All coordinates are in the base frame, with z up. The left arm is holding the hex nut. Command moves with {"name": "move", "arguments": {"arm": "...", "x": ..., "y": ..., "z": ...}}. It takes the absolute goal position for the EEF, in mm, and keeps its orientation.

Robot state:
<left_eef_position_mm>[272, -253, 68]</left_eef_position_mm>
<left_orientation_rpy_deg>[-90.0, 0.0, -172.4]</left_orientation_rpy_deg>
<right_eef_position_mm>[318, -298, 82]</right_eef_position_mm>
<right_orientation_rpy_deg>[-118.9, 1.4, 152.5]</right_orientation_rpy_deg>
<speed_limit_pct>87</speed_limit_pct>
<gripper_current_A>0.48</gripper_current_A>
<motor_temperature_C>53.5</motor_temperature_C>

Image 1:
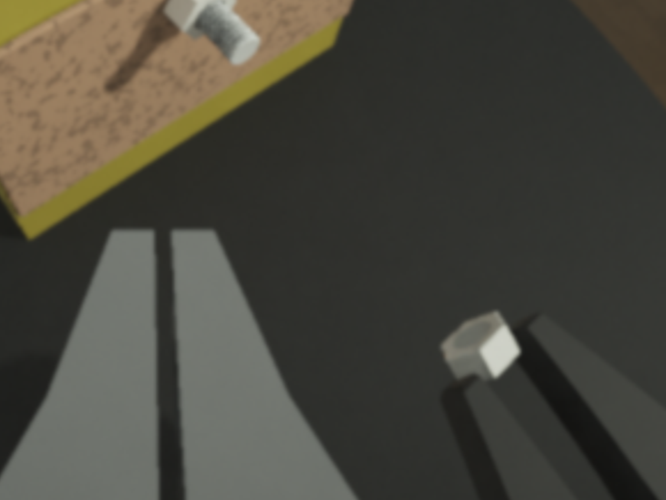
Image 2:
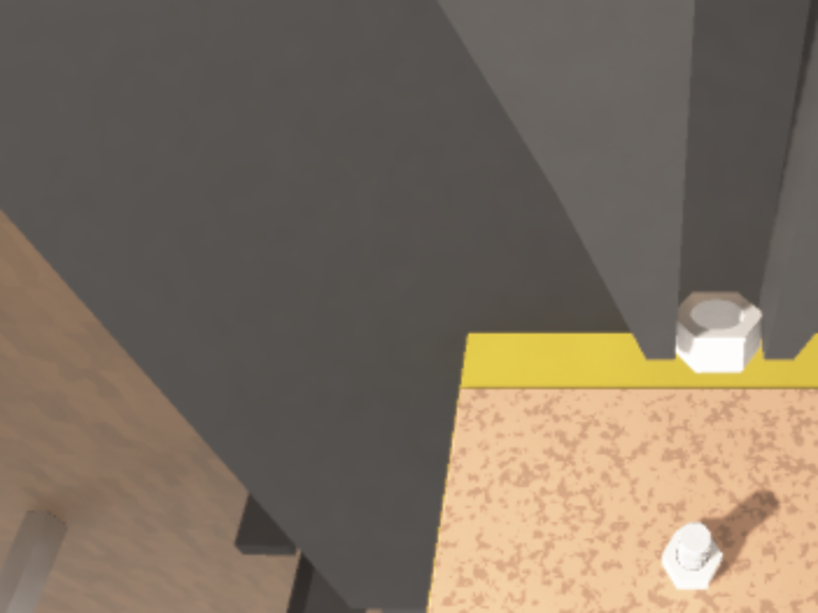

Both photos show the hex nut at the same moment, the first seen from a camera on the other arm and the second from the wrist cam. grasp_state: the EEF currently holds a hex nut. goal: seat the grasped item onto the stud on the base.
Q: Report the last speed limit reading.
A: 87%
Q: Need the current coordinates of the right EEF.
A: [318, -298, 82]
